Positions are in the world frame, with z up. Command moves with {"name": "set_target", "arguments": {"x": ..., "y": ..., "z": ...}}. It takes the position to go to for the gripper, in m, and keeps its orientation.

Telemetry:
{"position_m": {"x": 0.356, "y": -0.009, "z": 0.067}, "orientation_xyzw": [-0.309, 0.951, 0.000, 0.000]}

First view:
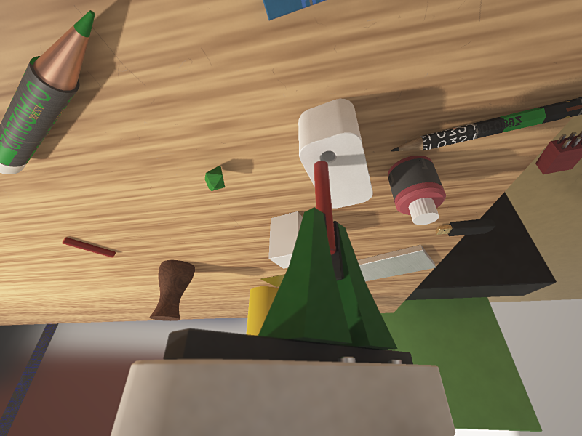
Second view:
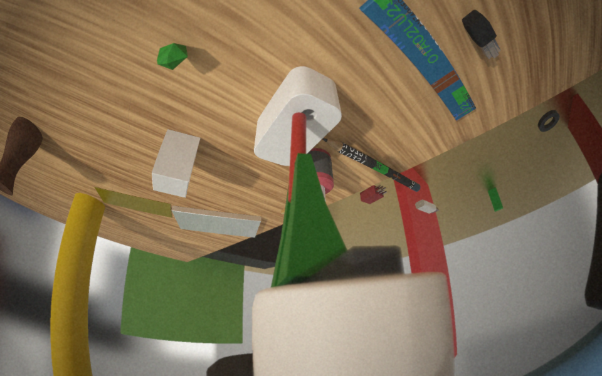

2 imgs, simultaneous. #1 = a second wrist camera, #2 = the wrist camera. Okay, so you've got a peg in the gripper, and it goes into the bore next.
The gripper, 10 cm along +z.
{"name": "set_target", "arguments": {"x": 0.356, "y": -0.009, "z": 0.167}}
